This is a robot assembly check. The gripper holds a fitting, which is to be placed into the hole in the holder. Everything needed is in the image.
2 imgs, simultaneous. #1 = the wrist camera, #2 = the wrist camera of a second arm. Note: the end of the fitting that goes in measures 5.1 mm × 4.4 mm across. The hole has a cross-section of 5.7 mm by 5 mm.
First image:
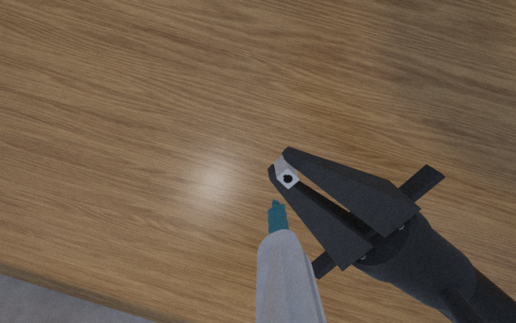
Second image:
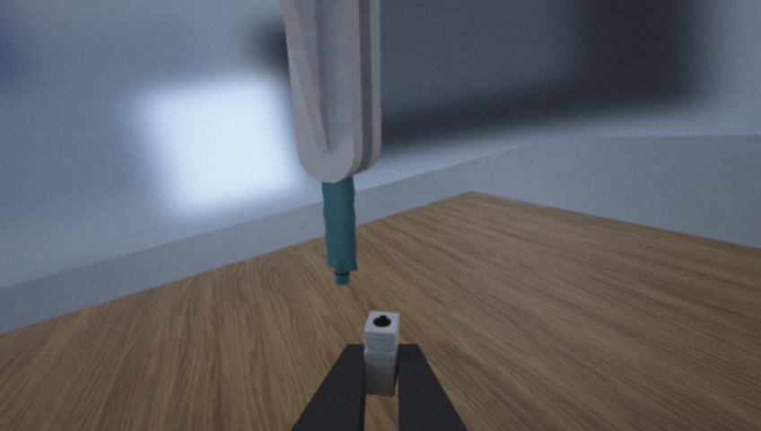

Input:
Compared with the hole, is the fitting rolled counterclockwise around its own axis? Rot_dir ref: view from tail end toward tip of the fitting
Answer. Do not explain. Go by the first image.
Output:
no
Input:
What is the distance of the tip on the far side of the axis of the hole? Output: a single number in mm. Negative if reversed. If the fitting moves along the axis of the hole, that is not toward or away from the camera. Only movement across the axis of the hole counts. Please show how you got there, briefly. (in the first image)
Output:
The first image: tip at (275, 203), hole at (288, 179)
The second image: tip at (342, 281), hole at (382, 321)
Let g be the gap along the axis, d the offset away from the first image's camera, and s the offset to the right in the first image
s ≈ -9.6 mm
In the first image it looks 10.7 mm out along the axis: 0.48 g + 0.88 d + 0.07 s = 10.7
In the second image it looks 11.1 mm out along the axis: 0.83 g - 0.43 d - 0.36 s = 11.1
Solving: g = 12.4 mm, d = 6.2 mm
Answer: 6.2
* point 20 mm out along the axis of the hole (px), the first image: (293, 197)
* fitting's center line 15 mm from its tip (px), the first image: (277, 220)
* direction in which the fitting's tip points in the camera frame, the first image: [0.01, -0.40, 0.92]
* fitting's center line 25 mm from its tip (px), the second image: (338, 197)
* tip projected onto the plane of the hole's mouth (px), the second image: (343, 319)
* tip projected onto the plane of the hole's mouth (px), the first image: (273, 191)
